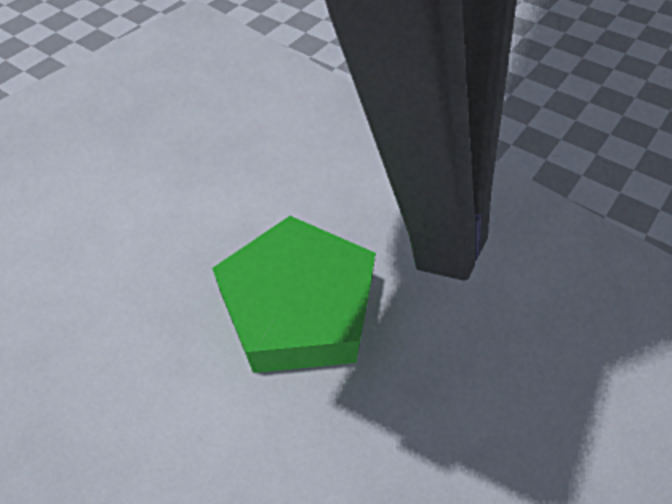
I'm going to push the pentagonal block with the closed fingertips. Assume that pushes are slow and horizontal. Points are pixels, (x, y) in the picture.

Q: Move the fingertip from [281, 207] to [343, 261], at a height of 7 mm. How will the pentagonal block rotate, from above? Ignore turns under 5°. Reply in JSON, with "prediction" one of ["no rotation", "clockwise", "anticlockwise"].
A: {"prediction": "clockwise"}
